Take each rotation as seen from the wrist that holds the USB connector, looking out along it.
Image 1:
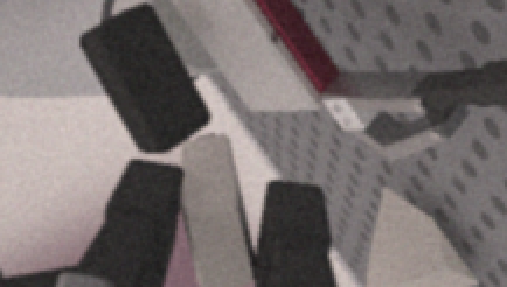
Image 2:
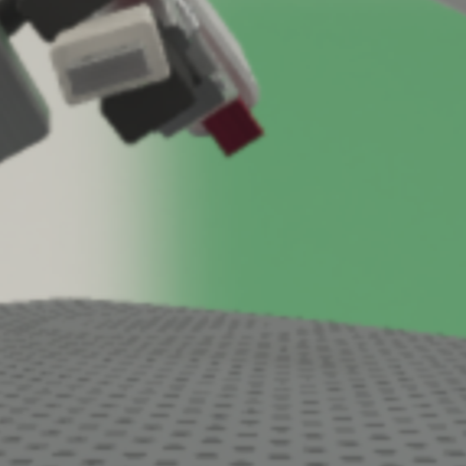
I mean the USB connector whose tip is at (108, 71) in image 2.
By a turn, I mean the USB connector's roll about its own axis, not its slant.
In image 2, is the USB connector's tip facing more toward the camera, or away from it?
toward

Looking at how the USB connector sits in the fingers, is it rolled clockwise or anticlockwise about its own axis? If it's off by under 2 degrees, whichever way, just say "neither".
anticlockwise
